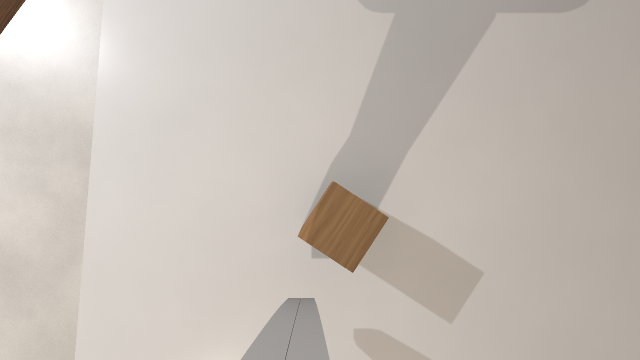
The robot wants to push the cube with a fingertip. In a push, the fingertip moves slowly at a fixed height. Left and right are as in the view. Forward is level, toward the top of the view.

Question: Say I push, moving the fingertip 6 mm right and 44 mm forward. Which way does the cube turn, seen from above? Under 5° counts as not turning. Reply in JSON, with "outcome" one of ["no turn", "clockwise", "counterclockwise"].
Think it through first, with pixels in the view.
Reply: The push goes from (301, 304) to (311, 223).
In the view, it goes mostly up.
The center of mass is at (340, 222).
The push's line passes left of the center of mass.
Pushing up, left of the center of mass, turns it clockwise.
Answer: {"outcome": "clockwise"}
